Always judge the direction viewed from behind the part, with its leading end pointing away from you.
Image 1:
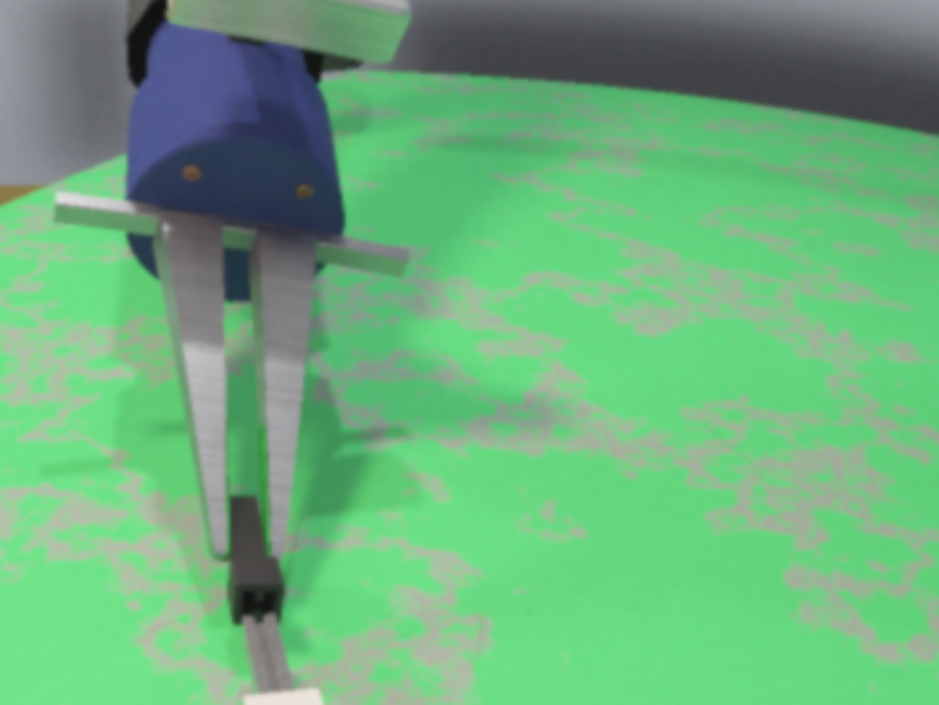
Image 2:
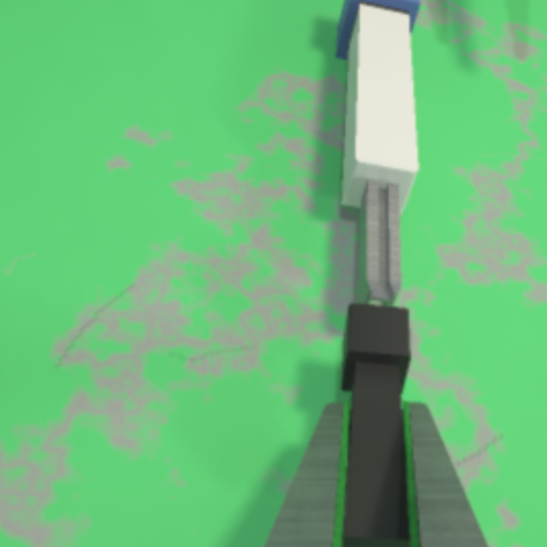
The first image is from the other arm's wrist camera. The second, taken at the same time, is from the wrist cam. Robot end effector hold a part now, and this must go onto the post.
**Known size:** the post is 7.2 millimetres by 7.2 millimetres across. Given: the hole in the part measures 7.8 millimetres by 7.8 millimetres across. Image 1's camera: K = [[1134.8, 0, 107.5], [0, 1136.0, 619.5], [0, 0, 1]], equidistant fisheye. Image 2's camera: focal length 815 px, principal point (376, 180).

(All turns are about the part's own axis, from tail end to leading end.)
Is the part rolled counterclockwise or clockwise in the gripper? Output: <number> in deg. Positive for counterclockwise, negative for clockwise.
-8
